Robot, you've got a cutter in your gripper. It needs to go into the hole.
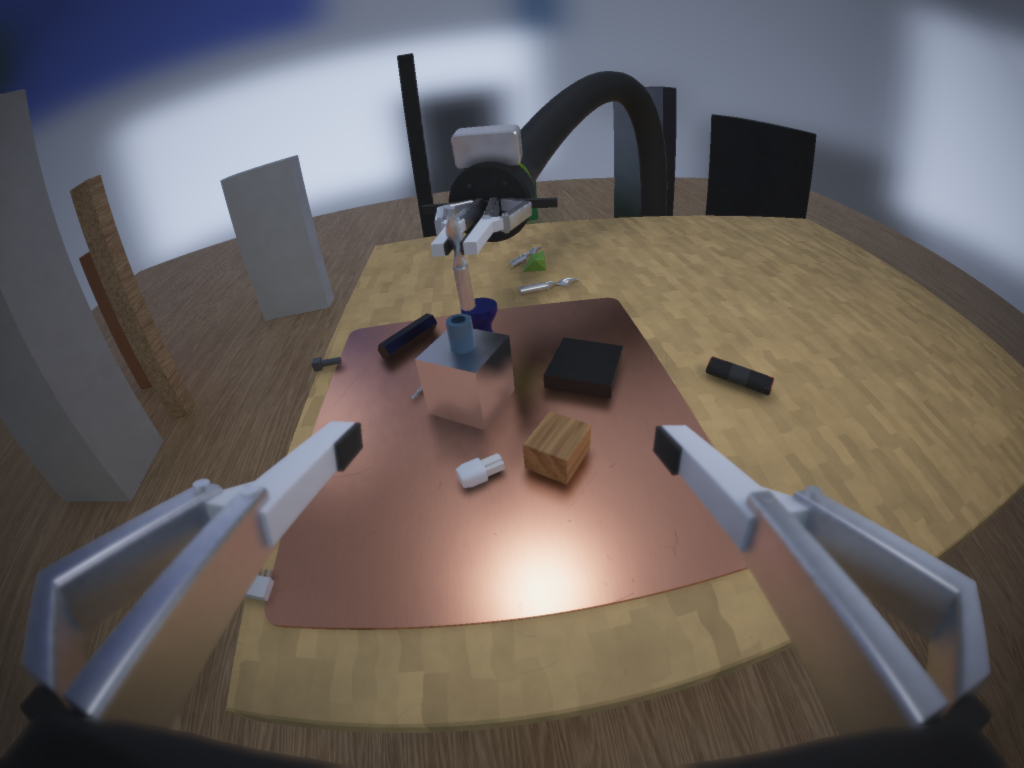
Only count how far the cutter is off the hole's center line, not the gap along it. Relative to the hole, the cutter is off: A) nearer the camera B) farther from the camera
A
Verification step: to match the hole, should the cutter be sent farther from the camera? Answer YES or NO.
YES
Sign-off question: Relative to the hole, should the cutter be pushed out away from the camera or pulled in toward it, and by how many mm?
Out away from the camera, 3 mm
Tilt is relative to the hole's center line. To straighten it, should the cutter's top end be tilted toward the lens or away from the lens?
Away from the lens, 6 degrees.
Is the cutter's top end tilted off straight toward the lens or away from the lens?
Toward the lens, 6 degrees.
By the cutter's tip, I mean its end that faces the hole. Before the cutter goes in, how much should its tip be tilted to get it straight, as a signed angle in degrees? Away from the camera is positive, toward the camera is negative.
-6°
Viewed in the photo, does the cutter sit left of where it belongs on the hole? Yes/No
No
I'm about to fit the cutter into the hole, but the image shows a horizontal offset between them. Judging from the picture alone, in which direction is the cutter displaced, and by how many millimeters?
Right, 9 mm.
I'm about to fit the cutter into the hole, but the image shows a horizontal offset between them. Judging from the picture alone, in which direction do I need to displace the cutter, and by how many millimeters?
Left, 9 mm.
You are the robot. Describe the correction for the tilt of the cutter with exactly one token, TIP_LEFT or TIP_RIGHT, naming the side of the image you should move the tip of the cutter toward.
TIP_LEFT
